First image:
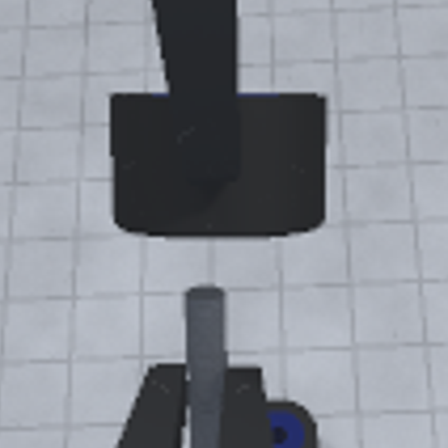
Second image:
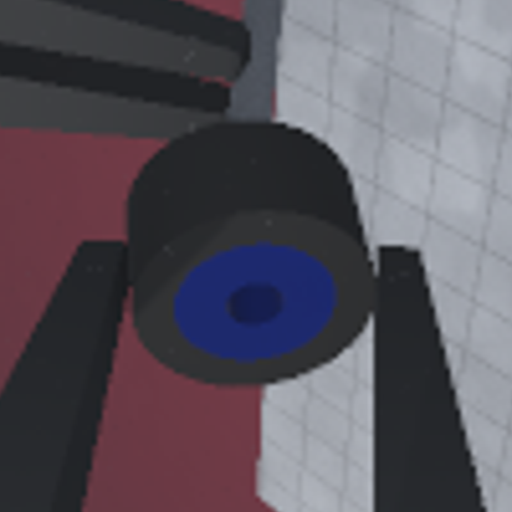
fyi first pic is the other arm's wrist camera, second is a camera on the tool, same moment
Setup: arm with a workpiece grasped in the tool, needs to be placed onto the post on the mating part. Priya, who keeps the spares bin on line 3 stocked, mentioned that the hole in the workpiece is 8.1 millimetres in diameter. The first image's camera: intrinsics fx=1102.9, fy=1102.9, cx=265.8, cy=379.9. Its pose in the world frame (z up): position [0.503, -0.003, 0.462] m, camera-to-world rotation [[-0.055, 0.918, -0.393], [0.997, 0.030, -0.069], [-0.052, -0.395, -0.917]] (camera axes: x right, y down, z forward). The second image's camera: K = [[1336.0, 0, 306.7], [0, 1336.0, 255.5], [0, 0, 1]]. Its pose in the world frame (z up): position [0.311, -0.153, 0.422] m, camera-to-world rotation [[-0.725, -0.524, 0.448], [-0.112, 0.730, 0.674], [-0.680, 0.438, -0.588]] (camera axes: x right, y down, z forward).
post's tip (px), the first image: (204, 293)
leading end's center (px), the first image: (219, 224)
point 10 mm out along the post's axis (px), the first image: (203, 235)
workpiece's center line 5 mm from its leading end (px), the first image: (219, 193)
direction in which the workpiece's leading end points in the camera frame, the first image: [0.00, 0.96, 0.27]
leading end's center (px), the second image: (240, 207)
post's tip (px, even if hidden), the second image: (246, 144)
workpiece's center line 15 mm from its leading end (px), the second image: (251, 277)
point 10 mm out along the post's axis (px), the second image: (241, 186)
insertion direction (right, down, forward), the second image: [0.04, -0.67, 0.74]
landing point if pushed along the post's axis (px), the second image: (246, 158)
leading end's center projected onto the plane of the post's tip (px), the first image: (221, 293)

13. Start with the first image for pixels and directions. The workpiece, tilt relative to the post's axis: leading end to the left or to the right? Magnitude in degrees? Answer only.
1° left

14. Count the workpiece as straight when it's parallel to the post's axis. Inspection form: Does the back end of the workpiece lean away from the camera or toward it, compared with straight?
The back end leans 10° away from the camera.

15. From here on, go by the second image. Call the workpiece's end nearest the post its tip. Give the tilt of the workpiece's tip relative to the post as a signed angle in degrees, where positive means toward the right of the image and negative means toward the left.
-10°

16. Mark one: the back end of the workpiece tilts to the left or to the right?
right
